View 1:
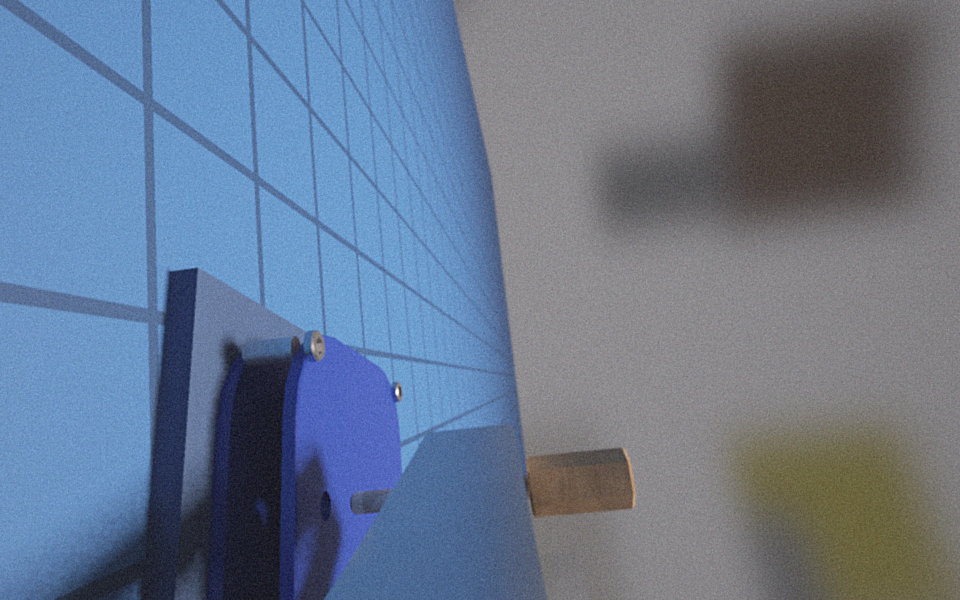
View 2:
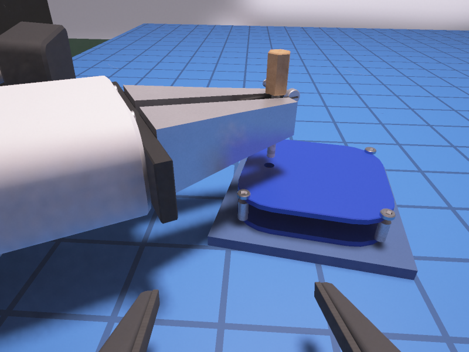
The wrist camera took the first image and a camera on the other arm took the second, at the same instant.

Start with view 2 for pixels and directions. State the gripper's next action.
It's lined up and straight, so guide it straight in.
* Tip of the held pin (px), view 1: (352, 503)
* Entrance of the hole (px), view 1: (325, 506)
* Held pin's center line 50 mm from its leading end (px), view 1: (608, 479)
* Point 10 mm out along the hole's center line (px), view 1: (375, 501)
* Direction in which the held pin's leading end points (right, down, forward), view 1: [-0.99, 0.12, 0.09]
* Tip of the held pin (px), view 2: (270, 156)
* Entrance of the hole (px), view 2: (269, 165)
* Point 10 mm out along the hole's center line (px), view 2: (270, 148)
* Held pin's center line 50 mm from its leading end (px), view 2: (278, 60)
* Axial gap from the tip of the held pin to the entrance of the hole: 5 mm
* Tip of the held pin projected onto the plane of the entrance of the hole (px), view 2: (270, 165)
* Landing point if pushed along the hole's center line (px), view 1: (326, 506)
